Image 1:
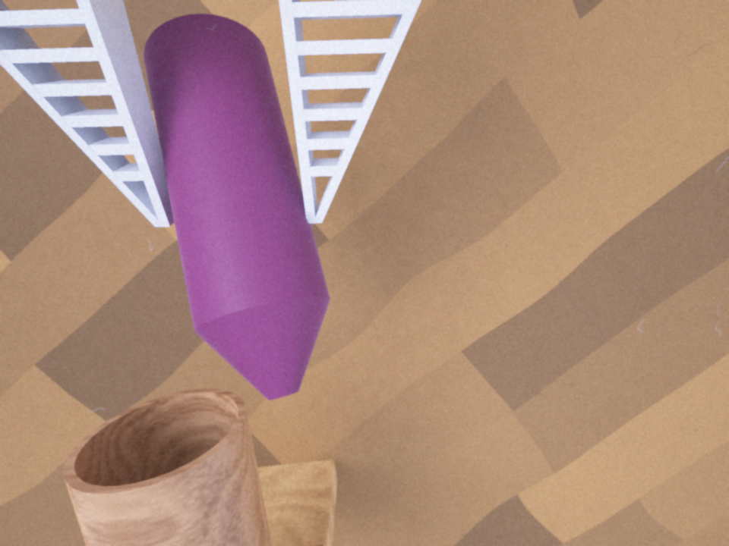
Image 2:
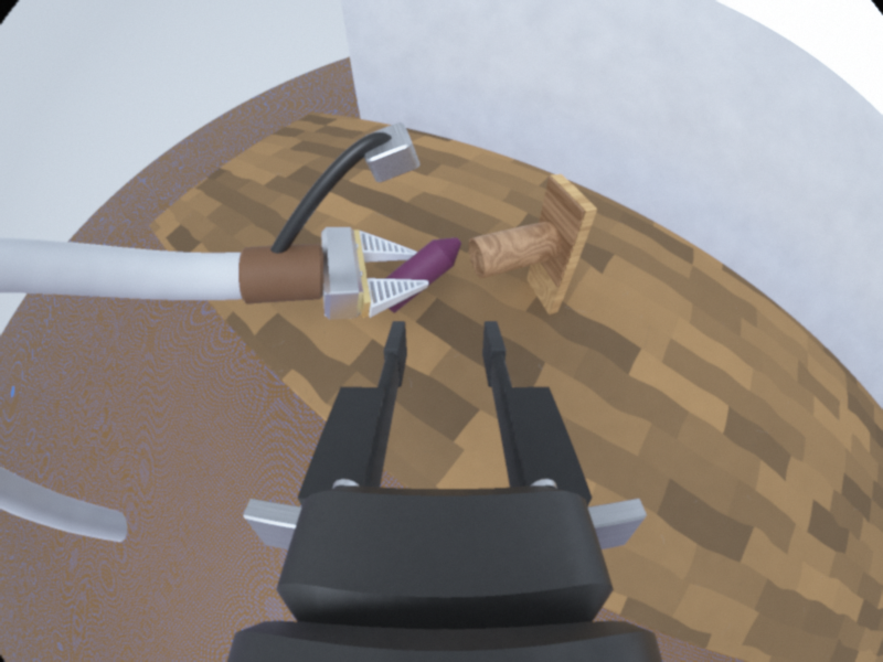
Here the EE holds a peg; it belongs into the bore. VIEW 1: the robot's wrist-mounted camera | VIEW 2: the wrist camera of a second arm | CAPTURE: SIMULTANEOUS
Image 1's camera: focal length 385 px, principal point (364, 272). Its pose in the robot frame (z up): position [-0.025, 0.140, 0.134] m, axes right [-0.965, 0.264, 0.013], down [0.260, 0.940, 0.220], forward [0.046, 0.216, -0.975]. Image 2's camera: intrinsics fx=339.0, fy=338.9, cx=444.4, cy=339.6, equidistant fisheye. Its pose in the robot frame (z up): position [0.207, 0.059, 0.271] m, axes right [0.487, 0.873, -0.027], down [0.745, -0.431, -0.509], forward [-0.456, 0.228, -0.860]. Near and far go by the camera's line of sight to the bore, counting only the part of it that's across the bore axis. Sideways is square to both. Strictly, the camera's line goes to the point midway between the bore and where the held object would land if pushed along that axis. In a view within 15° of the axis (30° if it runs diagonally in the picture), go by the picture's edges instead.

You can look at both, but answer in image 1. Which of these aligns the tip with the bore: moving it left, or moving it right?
left
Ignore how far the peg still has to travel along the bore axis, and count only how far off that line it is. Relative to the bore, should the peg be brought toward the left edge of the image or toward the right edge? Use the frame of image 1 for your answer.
It should be brought toward the left edge.
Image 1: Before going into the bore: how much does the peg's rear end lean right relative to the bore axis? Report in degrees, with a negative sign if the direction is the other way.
1
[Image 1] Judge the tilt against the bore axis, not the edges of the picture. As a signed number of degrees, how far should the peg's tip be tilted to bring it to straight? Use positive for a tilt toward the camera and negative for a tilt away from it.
-25°
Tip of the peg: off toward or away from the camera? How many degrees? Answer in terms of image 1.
Toward, 25°
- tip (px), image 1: (283, 395)
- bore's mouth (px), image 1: (162, 430)
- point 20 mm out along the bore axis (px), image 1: (142, 350)
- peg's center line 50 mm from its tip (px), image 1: (239, 198)
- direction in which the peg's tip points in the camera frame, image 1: [0.26, 0.95, -0.19]
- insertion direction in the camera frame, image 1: [0.10, 0.97, 0.22]
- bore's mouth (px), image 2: (476, 258)
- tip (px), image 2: (459, 240)
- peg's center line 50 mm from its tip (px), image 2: (417, 273)
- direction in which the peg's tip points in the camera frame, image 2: [0.78, -0.61, -0.12]
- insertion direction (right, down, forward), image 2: [0.94, -0.30, 0.15]
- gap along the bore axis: 5.1 mm
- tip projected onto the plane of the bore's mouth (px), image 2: (464, 239)
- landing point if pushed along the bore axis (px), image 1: (287, 415)
